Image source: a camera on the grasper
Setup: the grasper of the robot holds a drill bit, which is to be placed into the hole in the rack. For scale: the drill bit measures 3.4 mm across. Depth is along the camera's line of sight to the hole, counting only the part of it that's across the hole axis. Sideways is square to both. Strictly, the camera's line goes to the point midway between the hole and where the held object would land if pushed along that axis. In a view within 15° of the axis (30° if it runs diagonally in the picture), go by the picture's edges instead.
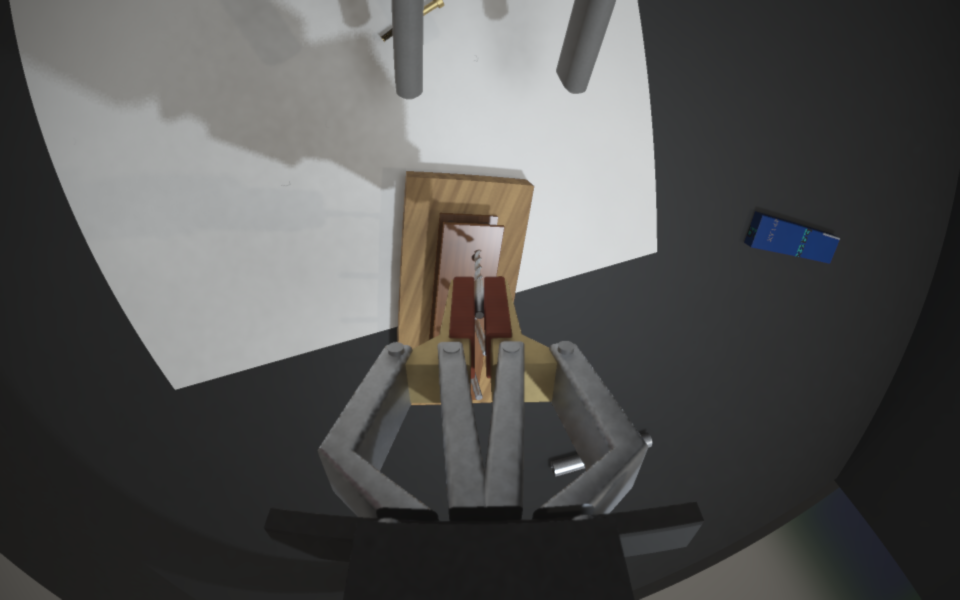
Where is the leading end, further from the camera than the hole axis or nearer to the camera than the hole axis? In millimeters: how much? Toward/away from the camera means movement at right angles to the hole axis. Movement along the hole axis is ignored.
Nearer, 6 mm
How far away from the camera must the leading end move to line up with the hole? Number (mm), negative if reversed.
6
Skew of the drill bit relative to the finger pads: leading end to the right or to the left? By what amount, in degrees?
0.0°
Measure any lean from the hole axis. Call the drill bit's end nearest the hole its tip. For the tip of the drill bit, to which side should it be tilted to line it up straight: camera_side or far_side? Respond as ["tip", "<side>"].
["tip", "camera_side"]
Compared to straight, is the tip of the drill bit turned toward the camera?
No
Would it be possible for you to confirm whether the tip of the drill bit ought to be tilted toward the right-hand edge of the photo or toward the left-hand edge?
It ought to be tilted toward the left-hand edge.
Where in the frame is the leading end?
(477, 251)
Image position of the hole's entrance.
(475, 257)
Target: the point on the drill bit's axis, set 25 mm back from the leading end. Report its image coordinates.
(478, 276)
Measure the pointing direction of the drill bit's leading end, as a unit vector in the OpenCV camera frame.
[-0.01, -0.50, 0.86]
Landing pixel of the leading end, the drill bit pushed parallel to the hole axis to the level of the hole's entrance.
(475, 245)
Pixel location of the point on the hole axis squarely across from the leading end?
(478, 263)
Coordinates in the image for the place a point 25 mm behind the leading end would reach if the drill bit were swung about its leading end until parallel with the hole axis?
(490, 276)
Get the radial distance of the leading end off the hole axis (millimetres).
6 mm
